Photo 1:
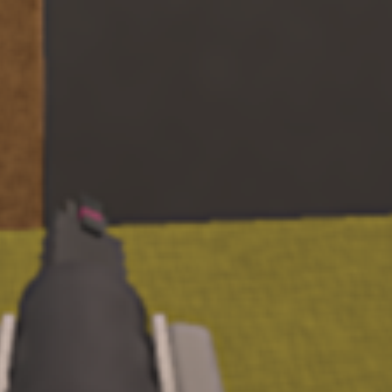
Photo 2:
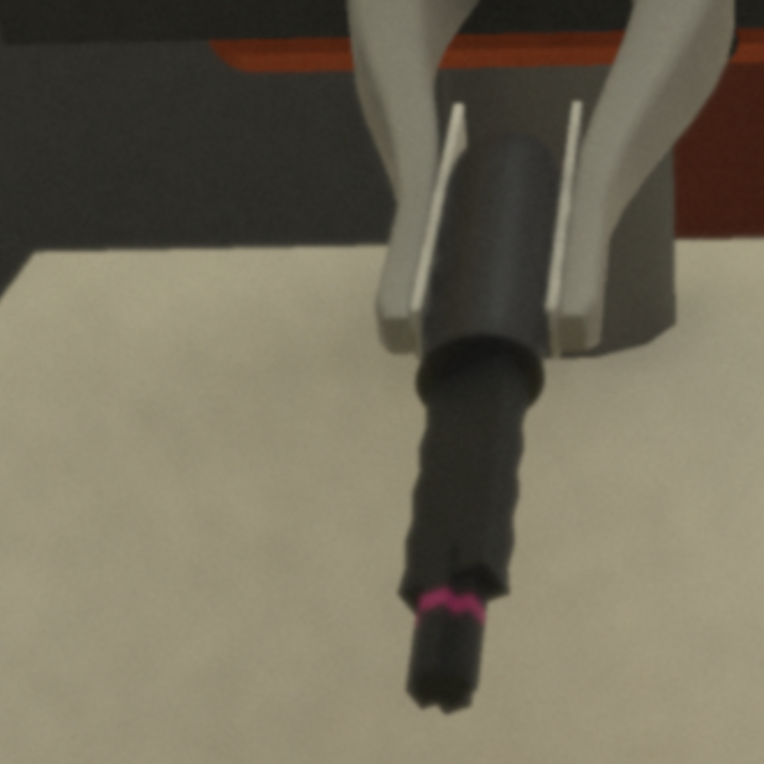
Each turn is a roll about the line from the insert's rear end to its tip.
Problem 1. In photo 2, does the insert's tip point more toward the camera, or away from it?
toward
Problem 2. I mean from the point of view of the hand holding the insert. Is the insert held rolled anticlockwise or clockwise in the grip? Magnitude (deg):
clockwise, 26 deg
